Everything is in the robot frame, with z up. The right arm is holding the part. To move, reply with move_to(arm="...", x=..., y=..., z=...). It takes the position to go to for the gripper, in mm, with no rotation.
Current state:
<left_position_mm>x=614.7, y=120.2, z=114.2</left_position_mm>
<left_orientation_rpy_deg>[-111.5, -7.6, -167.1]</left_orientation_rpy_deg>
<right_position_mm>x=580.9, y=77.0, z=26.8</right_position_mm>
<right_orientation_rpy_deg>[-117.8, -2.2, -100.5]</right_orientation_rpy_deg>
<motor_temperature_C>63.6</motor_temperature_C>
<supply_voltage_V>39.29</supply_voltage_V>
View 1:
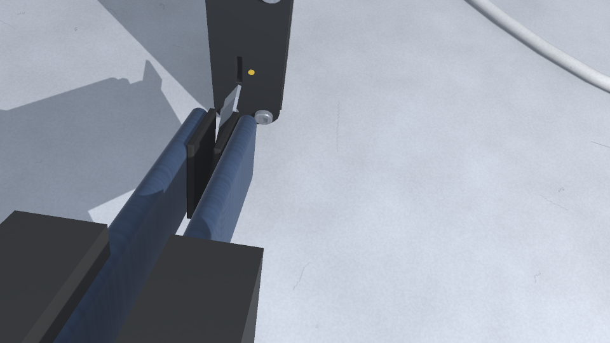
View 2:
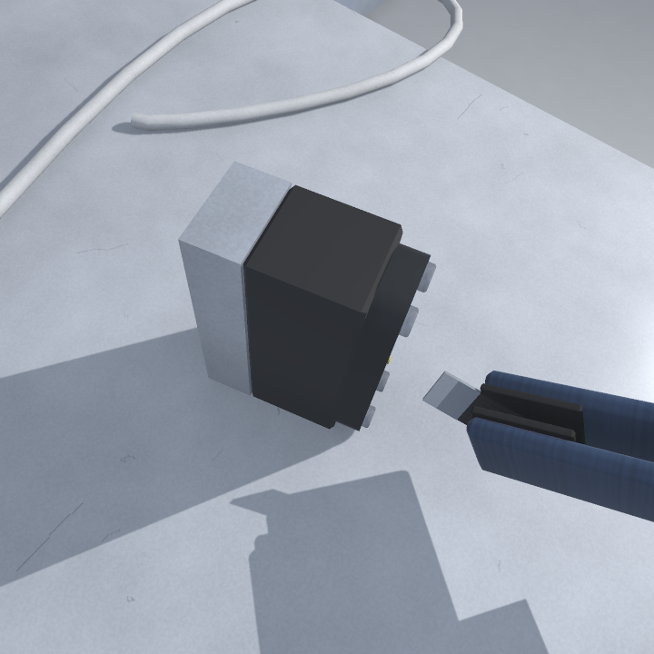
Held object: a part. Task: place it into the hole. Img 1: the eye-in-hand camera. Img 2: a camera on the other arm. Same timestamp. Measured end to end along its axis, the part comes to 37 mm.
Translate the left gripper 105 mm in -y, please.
move_to(arm="left", x=614.7, y=15.2, z=114.2)
